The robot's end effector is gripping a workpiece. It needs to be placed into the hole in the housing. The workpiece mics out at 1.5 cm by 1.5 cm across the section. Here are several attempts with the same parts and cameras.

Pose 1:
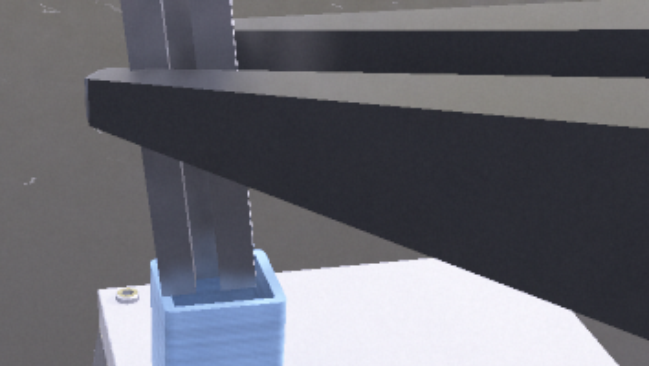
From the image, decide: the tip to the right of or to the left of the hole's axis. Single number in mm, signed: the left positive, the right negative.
1
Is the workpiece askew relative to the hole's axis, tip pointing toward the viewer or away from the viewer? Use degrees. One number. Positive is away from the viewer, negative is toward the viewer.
5
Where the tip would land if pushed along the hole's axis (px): [208, 276]

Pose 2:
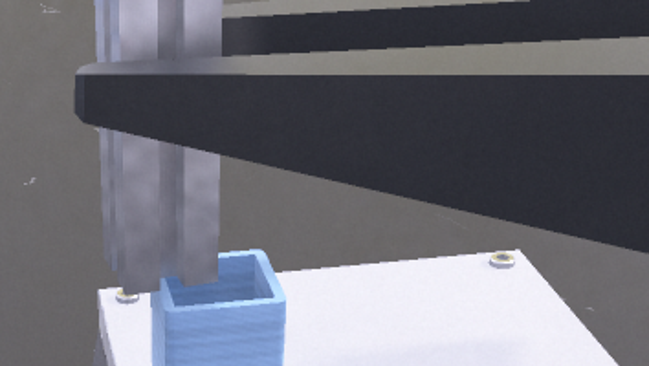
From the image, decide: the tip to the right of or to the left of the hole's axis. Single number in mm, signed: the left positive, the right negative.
9
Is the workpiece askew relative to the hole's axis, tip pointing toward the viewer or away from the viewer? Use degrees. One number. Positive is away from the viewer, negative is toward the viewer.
0
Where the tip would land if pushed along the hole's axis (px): [159, 284]

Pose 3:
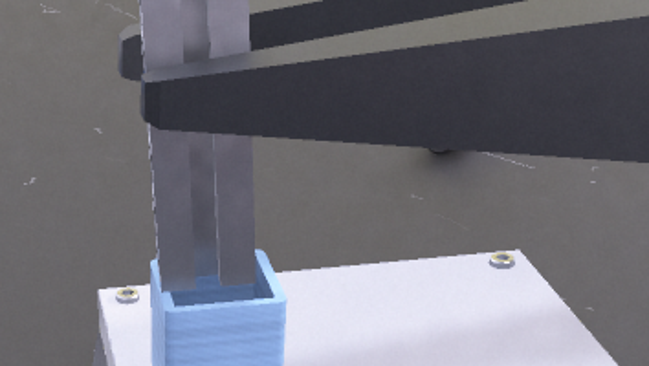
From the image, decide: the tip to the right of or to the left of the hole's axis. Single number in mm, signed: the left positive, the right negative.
2
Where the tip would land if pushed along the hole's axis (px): [204, 278]

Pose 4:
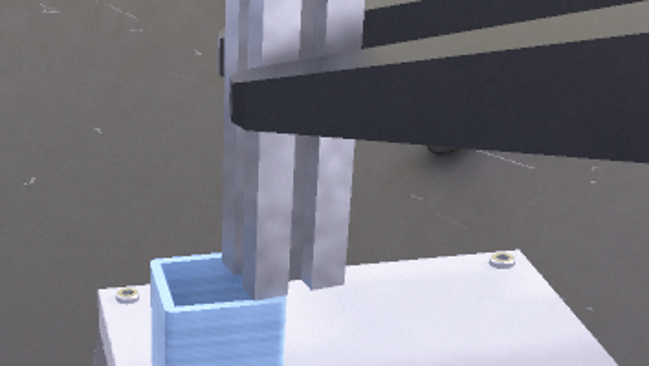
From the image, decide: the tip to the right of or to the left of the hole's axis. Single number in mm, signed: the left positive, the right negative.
-10
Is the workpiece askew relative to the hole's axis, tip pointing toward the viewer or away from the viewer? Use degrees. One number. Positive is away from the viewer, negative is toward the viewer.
1
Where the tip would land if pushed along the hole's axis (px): [281, 274]
